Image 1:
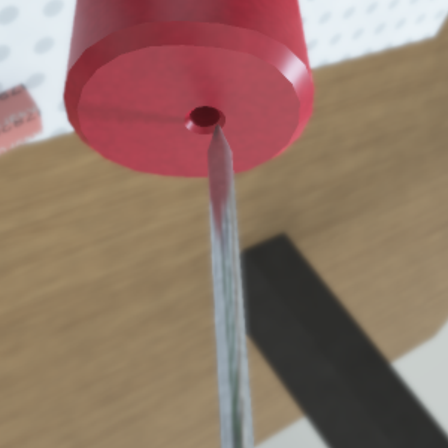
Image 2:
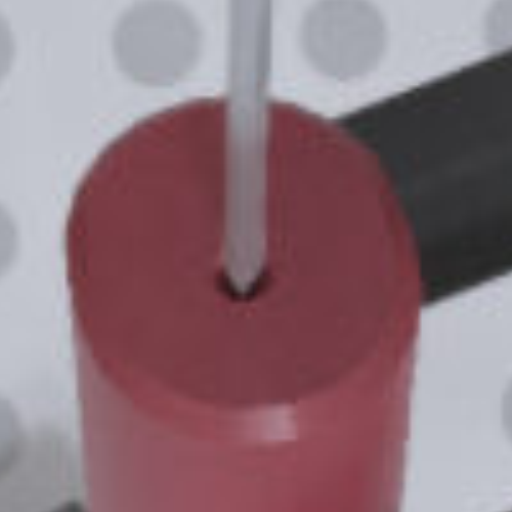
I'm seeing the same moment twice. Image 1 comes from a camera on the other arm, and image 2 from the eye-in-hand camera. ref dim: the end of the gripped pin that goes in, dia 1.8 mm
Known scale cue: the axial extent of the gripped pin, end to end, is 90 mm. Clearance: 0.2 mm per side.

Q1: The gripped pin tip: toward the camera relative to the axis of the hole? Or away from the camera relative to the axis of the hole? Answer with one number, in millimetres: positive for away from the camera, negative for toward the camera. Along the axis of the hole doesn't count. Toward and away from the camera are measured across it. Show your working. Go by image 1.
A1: Image 1: tip at (217, 125), hole at (204, 120)
Image 2: tip at (241, 291), hole at (242, 273)
Let g be the gap along the axis, d the offset away from image 1's camera, and s the offset to the right in image 1
s ≈ 1.0 mm
In image 1 it looks 0.4 mm out along the axis: 0.74 g + 0.68 d - 0.01 s = 0.4
In image 2 it looks 0.0 mm across the axis (right is positive): -0.91 d + 0.42 s = 0.0
Solving: g = 0.1 mm, d = 0.5 mm
Final answer: 0.5

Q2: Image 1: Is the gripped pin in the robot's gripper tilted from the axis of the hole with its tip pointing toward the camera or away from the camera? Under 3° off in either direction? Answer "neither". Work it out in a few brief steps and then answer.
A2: If it were straight, the gripped pin would be seen about 48° from end-on
It's seen about 47° from end-on
Its tail end leans 48 - 47 = 1° toward the camera, so its tip points away from the camera
Final answer: neither

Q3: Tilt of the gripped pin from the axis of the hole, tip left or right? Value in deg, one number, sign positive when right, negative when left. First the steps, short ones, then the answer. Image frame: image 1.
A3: Tip at (217, 125)
20 mm back along its center line: (233, 379)
If it were straight, that would be at (231, 381)
The difference has a component of 2.1 px right
At about 17.26 px/mm, that's 2.1 / 17.26 = 0.1 mm
Its tail end leans asin(0.1 / 20) = 0° that way
Final answer: 0
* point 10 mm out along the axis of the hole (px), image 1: (209, 231)
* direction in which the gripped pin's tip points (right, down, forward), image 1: [-0.02, -0.66, 0.75]
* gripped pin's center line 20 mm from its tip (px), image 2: (249, 59)
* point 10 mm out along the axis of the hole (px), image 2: (242, 163)
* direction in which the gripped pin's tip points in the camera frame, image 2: [-0.01, 0.66, 0.75]
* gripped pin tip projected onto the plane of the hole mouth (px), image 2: (241, 292)
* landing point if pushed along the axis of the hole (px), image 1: (217, 124)
